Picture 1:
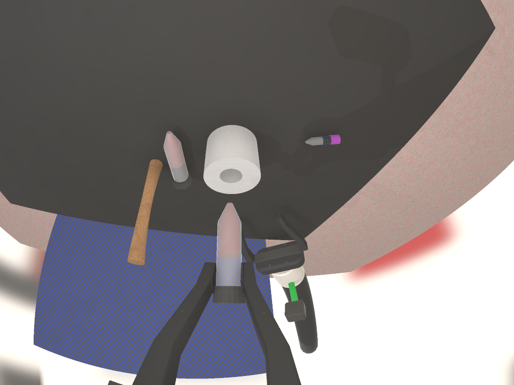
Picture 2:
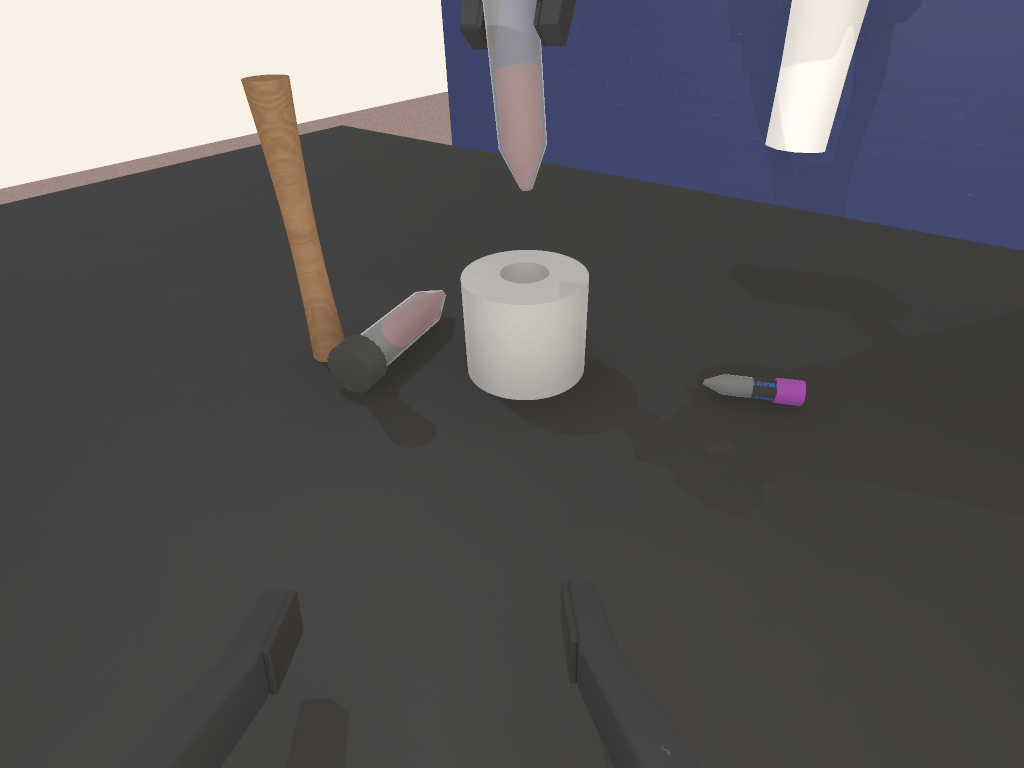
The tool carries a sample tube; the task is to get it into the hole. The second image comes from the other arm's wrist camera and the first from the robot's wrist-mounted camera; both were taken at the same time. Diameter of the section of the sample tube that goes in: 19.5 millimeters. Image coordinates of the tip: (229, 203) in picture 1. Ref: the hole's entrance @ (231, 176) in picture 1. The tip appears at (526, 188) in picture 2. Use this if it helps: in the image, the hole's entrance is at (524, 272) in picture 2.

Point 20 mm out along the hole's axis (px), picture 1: (231, 192)
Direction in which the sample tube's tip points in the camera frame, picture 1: [-0.03, -0.87, 0.50]
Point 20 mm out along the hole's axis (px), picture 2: (523, 229)
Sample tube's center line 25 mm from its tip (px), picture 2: (521, 126)
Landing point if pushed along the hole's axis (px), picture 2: (527, 267)
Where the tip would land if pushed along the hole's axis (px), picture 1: (229, 172)

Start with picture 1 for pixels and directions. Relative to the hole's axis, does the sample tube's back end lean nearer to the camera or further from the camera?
Further

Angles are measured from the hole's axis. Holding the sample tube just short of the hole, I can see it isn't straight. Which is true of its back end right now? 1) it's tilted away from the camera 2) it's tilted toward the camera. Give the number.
1

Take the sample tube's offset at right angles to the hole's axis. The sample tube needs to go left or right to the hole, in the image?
Right

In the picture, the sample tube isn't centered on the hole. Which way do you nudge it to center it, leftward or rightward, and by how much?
Rightward, 1.3 mm

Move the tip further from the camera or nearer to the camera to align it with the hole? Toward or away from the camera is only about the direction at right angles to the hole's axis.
Further
